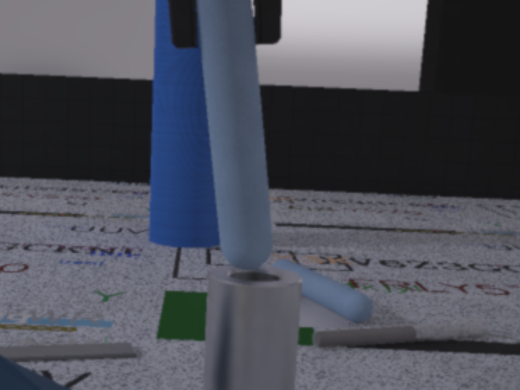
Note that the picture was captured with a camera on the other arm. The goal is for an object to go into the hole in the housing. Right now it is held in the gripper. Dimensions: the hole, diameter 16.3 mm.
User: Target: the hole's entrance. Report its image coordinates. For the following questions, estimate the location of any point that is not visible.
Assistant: [255, 274]
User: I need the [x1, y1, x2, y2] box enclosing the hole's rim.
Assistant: [228, 268, 281, 280]
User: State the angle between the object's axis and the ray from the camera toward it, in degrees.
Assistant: 77 deg
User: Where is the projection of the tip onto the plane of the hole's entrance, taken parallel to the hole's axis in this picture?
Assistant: [248, 274]
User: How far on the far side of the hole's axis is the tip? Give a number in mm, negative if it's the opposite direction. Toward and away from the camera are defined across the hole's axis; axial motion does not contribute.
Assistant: -0.8
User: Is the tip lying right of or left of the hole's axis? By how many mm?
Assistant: left, 2.0 mm
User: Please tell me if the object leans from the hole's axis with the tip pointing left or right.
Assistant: right
